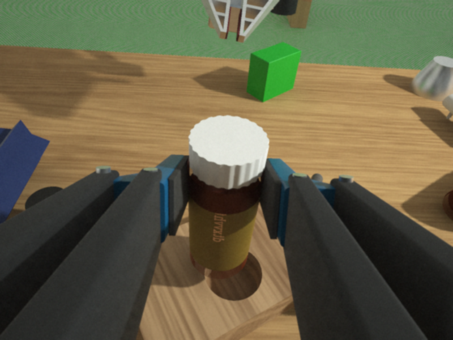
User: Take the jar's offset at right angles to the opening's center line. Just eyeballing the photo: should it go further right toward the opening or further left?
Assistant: It should go further right.
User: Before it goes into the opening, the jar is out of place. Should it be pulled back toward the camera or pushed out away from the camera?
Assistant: Pulled back
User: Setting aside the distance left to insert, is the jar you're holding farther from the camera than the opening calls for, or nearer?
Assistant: Farther
